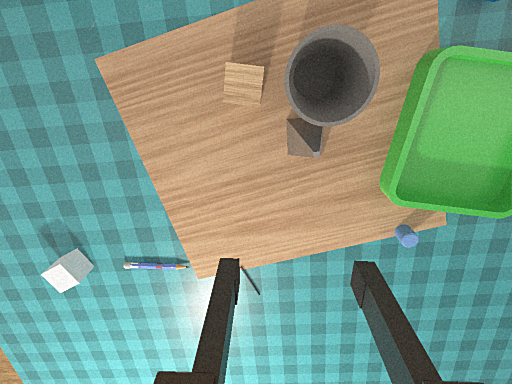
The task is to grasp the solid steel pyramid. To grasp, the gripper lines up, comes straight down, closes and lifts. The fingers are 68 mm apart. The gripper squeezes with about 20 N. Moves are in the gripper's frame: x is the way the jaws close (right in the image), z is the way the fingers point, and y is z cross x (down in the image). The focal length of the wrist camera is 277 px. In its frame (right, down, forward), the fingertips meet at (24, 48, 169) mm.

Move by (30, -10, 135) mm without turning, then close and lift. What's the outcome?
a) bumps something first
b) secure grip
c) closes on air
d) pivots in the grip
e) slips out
c
